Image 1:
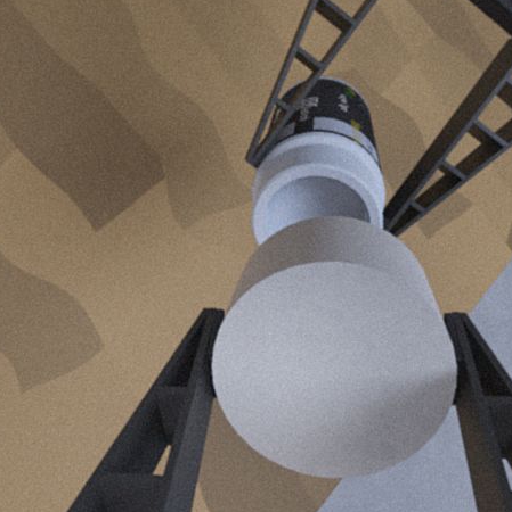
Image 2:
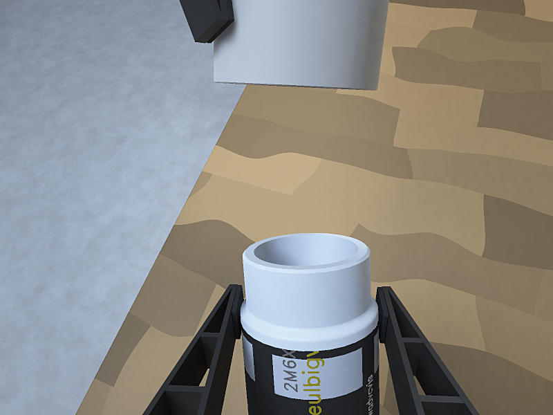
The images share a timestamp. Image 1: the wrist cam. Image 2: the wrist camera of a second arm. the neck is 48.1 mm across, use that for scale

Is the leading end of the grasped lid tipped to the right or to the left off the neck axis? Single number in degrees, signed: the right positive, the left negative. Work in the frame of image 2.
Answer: -6.5

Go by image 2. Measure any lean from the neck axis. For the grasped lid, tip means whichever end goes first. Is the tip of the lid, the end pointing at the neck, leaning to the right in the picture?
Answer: No

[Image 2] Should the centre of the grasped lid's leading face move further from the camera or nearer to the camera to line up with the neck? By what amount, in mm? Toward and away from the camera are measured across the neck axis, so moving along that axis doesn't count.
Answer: 8 mm further

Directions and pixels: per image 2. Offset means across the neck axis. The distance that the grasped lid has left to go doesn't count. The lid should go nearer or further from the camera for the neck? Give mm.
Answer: Further, 8 mm.

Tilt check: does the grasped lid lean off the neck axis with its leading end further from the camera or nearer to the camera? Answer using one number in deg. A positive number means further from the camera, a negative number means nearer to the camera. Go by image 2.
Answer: +8.3

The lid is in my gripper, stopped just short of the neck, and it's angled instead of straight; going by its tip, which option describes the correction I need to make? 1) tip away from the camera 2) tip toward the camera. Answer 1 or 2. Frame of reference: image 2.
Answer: 2

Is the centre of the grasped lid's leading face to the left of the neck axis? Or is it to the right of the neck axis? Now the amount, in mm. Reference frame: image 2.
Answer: 1 mm left

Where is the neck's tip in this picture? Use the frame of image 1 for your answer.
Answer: (316, 225)

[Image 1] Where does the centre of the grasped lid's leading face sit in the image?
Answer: (332, 309)

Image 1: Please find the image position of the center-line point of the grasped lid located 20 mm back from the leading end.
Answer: (332, 347)

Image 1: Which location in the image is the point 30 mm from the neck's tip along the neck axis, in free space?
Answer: (314, 270)

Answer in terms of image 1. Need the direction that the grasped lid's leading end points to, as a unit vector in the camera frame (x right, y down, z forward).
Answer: [0.09, -0.24, 0.97]

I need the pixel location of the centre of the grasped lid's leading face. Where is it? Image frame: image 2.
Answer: (295, 86)

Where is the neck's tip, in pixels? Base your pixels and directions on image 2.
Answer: (305, 248)

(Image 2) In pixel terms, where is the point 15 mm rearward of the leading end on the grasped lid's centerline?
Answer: (298, 36)

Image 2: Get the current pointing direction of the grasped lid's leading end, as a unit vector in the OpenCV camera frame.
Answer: [-0.05, 0.95, 0.32]

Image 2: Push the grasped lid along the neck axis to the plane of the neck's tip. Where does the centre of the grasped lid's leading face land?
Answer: (303, 255)

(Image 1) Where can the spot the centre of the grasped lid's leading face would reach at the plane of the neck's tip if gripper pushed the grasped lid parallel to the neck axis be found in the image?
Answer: (332, 210)

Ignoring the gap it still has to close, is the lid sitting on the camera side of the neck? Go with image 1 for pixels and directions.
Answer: Yes

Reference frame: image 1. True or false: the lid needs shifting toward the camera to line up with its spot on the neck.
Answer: False
